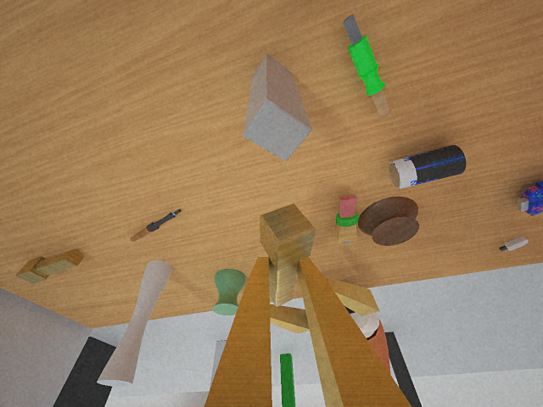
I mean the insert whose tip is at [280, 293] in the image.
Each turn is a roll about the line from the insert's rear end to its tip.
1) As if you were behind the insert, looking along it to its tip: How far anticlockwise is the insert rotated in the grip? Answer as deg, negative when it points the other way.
+26.5
